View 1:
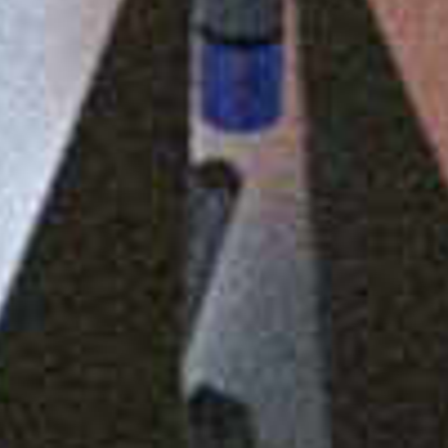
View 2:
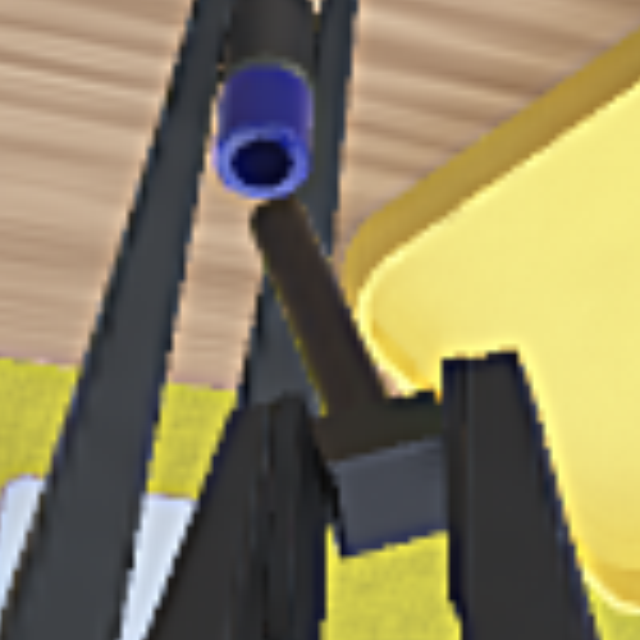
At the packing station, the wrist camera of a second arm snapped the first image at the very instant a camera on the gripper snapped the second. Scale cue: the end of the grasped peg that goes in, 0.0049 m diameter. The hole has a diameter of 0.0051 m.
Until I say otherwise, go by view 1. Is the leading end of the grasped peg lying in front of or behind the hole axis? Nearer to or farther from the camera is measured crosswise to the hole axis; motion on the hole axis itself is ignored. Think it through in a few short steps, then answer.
View 1: tip at (220, 170), hole at (239, 113)
View 2: tip at (276, 216), hole at (262, 164)
Let g be the gap along the axis, d the offset away from view 1's camera, and s the offset to the right in view 1
s ≈ -1.6 mm
In view 1 it looks 4.9 mm out along the axis: 0.87 g - 0.49 d = 4.9
In view 2 it looks 4.2 mm out along the axis: 0.6 g - 0.8 d - 0.08 s = 4.2
Solving: g = 4.8 mm, d = -1.5 mm
Answer: in front
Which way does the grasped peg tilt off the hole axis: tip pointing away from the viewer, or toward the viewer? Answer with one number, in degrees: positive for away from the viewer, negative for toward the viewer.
-7
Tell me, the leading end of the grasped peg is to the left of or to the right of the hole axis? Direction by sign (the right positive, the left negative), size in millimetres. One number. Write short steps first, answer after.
Tip at (220, 170), hole at (239, 113)
Gap along the axis ≈ 4.9 mm
Pushed straight in, it lands at (221, 121)
Its miss has a component of 18.1 px to the left
Scale that way ≈ 11.25 px/mm
Offset = 18.1 / 11.25 = 1.6 mm
Answer: -1.6
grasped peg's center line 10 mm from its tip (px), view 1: (192, 255)
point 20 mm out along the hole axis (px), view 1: (236, 306)
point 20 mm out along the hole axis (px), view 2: (251, 323)
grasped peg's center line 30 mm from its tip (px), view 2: (375, 447)
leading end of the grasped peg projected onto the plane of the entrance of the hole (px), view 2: (278, 180)
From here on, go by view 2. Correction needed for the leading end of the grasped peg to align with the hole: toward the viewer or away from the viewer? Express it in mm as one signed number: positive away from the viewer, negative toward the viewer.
-1.6
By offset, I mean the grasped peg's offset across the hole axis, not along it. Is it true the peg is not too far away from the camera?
No
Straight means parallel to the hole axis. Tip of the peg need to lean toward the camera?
Yes
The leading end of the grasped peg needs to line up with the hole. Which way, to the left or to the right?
left
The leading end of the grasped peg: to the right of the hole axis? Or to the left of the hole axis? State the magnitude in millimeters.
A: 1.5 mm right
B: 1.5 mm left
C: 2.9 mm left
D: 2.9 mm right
A
